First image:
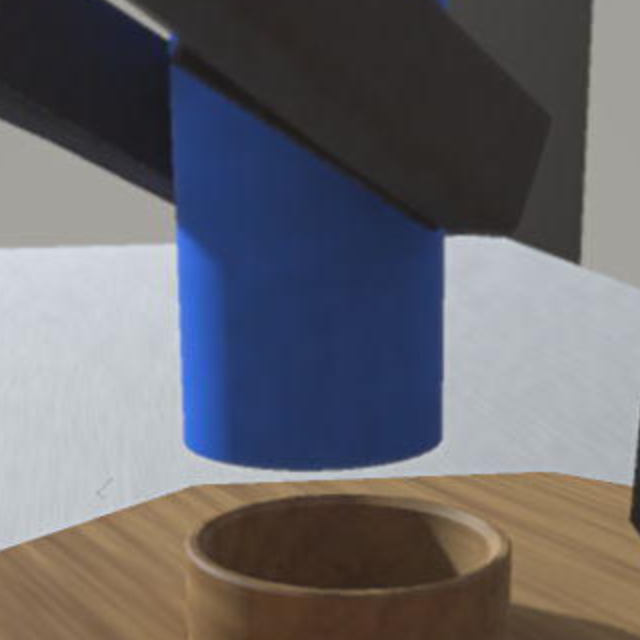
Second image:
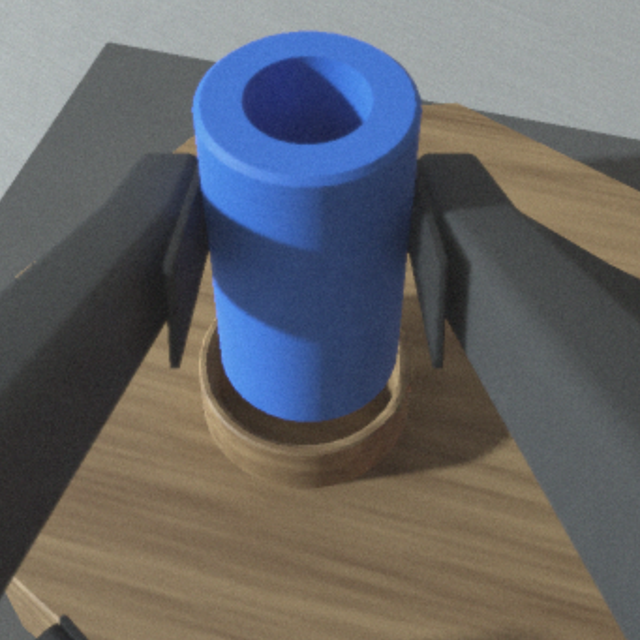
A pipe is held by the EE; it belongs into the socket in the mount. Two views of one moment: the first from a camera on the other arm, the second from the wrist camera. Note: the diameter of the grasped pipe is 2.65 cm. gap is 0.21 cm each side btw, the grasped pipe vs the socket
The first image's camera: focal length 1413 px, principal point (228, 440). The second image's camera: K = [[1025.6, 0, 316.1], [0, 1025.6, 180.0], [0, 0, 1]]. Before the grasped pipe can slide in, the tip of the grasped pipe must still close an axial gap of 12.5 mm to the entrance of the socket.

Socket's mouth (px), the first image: (347, 537)
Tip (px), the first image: (312, 435)
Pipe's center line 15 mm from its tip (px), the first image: (310, 290)
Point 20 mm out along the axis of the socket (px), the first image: (348, 355)
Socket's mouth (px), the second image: (306, 357)
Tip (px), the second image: (309, 343)
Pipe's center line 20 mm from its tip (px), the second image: (308, 259)
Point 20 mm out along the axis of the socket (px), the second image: (305, 281)
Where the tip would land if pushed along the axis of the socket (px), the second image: (309, 389)
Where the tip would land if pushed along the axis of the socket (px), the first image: (312, 551)

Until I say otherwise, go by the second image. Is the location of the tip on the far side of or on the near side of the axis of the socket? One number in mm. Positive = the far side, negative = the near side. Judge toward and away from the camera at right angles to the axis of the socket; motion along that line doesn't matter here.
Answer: -6

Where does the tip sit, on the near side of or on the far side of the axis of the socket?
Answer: Near side

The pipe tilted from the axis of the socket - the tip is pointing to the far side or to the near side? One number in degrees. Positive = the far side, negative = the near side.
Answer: +0.6
